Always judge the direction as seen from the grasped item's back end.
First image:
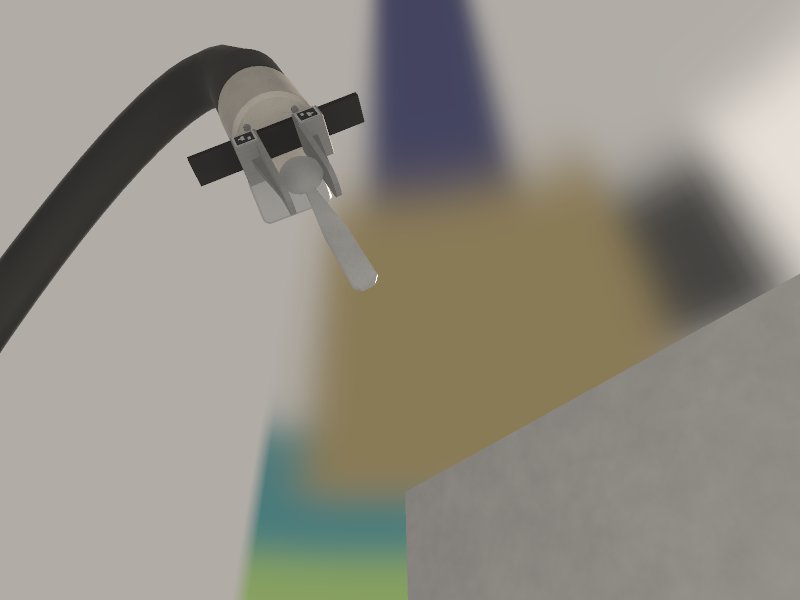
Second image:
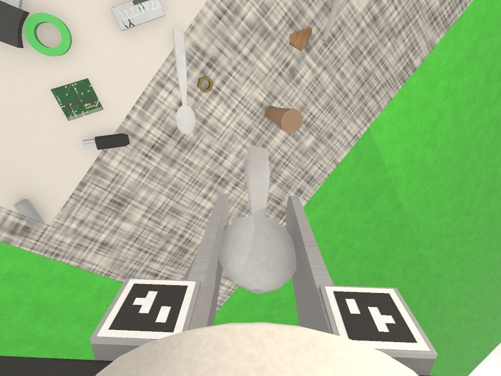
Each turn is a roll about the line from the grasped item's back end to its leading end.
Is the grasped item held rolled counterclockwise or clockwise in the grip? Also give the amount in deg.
Clockwise, 5°
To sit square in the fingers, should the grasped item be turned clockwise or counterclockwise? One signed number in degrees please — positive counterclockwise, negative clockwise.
5
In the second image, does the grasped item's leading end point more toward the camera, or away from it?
Away
